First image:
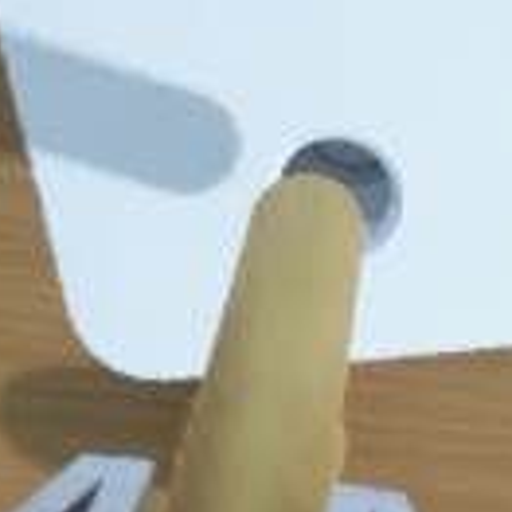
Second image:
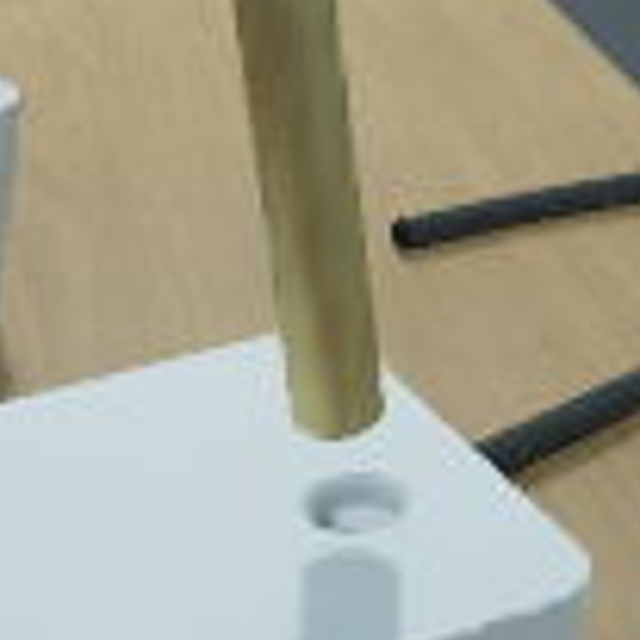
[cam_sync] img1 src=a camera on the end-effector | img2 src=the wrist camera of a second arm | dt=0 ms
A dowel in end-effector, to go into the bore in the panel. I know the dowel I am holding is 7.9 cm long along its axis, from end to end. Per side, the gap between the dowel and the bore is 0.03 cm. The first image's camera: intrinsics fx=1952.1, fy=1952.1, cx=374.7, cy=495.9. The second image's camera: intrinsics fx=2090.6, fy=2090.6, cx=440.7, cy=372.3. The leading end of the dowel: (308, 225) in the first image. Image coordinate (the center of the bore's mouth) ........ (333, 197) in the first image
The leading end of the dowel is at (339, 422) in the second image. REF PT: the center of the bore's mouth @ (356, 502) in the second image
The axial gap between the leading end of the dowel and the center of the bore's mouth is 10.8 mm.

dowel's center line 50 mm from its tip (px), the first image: (252, 487)
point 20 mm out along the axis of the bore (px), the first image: (309, 286)
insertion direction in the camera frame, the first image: [0.08, -0.50, 0.86]
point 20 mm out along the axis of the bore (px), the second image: (346, 337)
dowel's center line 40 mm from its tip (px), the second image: (292, 58)
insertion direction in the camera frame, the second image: [0.03, 0.88, 0.47]
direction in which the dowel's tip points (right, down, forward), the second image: [0.09, 0.89, 0.44]
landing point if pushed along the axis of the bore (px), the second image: (345, 510)
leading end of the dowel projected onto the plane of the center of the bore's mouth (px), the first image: (321, 180)

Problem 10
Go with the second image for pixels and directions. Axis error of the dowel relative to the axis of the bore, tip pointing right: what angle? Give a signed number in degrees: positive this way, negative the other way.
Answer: 4

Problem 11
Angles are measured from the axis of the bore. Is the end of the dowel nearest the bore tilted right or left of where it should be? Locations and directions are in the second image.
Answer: right

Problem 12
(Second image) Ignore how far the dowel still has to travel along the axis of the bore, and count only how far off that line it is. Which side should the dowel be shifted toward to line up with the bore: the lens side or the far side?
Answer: the far side

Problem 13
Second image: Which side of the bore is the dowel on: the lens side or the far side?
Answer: the lens side

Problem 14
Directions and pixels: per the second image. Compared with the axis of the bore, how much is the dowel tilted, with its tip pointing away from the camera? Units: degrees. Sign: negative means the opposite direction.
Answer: -2
